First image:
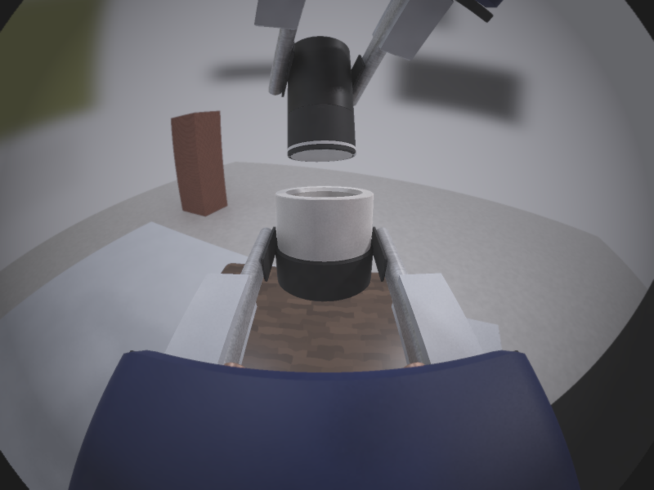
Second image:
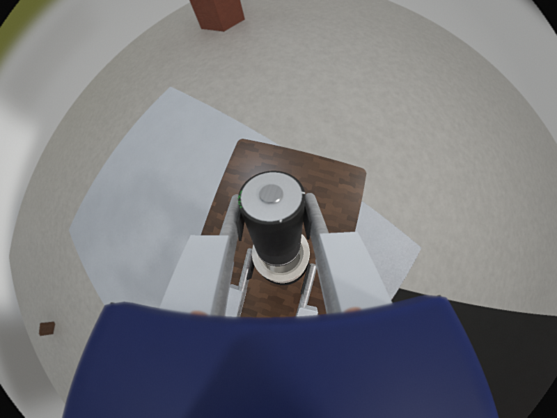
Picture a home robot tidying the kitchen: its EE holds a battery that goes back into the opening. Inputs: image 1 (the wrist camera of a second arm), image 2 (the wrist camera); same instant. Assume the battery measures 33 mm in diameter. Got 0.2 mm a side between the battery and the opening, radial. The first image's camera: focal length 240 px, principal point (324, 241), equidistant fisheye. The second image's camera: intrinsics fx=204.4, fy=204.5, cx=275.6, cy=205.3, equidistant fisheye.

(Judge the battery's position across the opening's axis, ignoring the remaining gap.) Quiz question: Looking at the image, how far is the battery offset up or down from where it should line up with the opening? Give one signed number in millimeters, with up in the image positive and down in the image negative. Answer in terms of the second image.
+2 mm
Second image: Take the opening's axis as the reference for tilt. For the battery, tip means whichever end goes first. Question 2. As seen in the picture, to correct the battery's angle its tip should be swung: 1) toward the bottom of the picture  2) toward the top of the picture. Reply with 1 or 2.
2
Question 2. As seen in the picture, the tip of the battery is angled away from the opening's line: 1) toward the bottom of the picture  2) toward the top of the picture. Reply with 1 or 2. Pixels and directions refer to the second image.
1
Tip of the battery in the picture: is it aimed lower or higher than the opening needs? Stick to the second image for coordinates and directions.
lower
